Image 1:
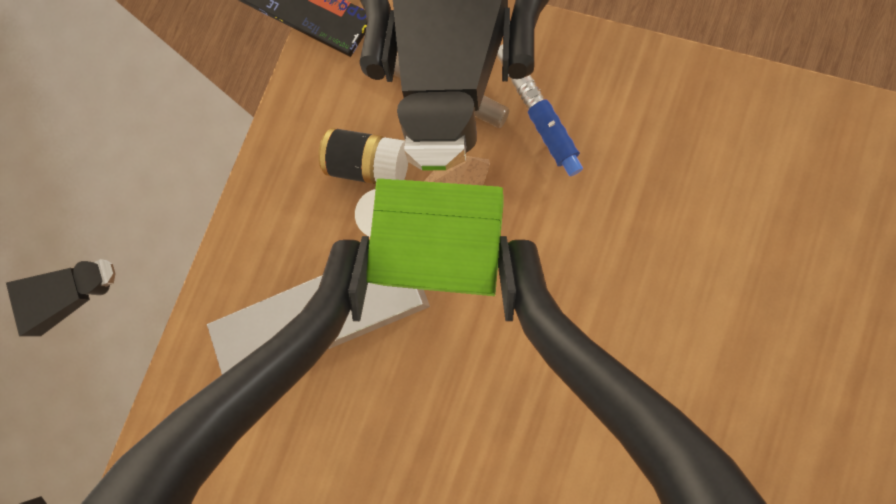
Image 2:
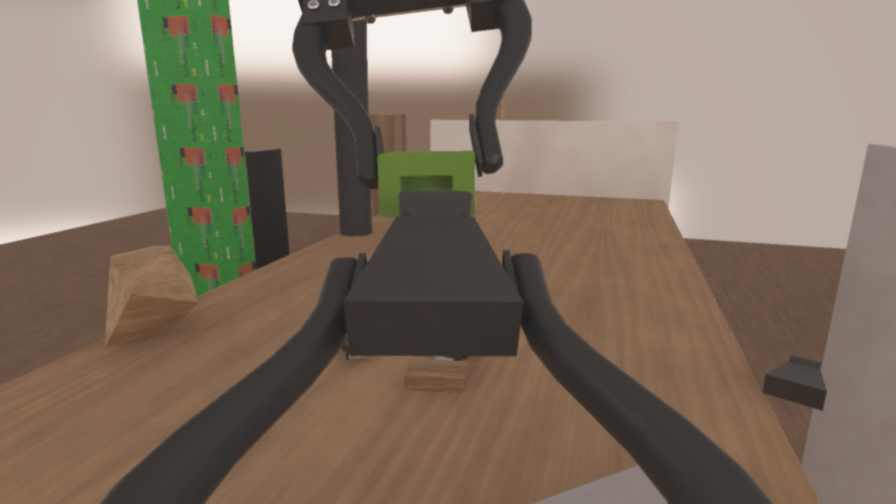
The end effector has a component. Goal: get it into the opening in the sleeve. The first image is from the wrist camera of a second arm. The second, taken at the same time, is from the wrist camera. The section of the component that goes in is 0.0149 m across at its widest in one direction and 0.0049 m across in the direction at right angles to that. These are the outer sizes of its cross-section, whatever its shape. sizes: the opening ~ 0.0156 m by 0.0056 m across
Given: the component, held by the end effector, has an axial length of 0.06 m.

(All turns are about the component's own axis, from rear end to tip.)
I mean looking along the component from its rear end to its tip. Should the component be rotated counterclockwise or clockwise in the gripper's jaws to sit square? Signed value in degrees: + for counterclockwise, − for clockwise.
2
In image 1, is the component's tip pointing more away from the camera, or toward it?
toward
